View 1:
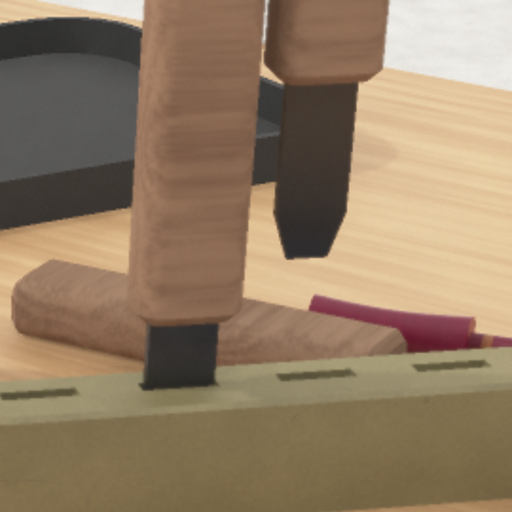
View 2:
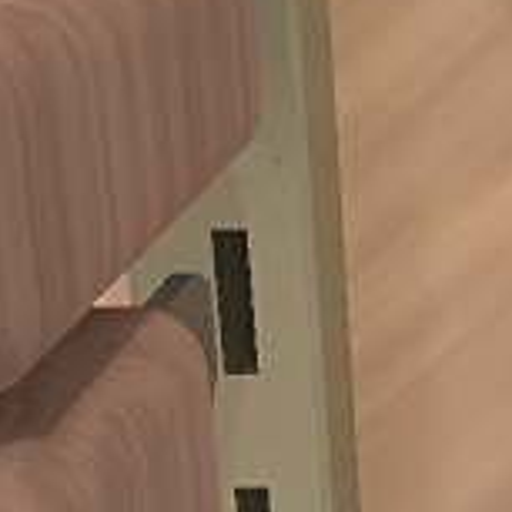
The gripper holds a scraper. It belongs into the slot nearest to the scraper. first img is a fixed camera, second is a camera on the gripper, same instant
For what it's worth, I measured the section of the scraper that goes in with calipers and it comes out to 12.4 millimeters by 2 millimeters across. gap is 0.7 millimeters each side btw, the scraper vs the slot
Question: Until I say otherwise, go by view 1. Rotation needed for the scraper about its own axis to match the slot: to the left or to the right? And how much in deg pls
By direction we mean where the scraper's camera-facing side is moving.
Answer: 0.0 deg
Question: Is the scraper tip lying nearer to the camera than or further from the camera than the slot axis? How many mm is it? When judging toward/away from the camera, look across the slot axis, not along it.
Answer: Further, 0.3 mm
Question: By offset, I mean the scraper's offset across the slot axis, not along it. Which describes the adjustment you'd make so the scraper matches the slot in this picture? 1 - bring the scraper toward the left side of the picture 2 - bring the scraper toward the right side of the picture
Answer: 2
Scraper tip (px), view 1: (305,257)
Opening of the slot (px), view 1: (315,375)
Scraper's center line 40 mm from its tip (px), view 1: (326,29)
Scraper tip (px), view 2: (208,324)
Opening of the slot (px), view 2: (235,303)
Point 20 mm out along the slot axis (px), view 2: (196,356)
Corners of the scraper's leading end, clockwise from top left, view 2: (199,281), (210,281), (218,367), (207,367)
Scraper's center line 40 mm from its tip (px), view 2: (105,464)
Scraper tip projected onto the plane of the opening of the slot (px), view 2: (248,270)
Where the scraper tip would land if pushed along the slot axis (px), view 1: (295,372)
